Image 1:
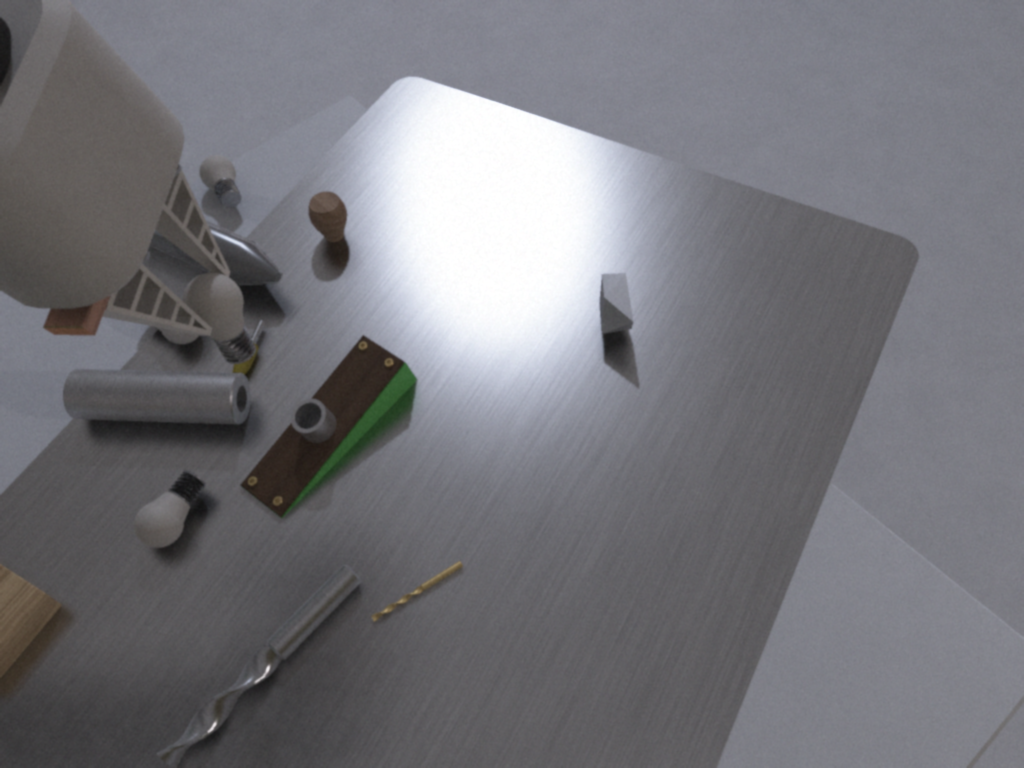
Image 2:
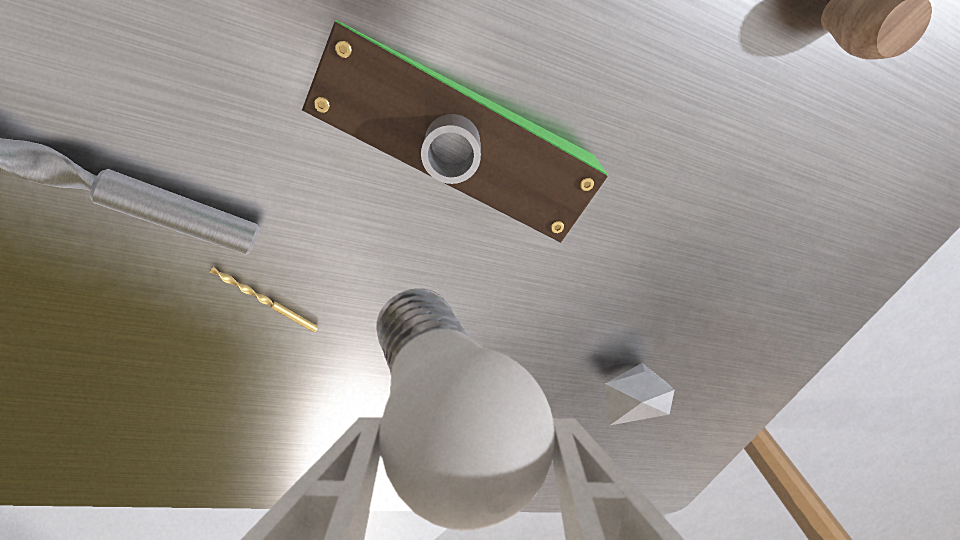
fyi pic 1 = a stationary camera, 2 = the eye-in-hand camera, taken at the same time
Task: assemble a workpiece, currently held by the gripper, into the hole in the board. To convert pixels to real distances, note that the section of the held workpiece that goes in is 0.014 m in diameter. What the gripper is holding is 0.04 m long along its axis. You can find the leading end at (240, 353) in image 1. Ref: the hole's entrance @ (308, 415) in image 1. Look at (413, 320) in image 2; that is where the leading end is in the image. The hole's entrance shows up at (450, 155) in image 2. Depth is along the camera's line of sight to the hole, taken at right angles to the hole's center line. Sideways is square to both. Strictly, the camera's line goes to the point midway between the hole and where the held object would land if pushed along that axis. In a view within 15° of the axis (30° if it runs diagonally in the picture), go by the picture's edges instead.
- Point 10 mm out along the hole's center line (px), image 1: (300, 408)
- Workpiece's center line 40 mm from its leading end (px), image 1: (201, 279)
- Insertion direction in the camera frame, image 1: [0.17, 0.40, 0.90]
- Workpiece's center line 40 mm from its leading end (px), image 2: (500, 502)
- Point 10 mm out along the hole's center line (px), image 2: (449, 165)
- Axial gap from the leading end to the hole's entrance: 82.2 mm
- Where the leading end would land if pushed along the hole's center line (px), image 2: (439, 169)
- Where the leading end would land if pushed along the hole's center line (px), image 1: (314, 423)
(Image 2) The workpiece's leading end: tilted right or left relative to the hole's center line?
Left
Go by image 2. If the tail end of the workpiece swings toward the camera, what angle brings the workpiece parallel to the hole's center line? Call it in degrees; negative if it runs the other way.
-6
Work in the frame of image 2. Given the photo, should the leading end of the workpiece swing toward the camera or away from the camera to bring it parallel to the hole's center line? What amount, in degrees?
Toward, 6°
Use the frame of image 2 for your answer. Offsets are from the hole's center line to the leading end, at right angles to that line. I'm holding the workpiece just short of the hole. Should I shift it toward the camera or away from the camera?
I should shift it toward the camera.
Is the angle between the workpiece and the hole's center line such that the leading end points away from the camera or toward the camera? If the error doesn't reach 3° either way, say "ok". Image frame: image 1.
Toward
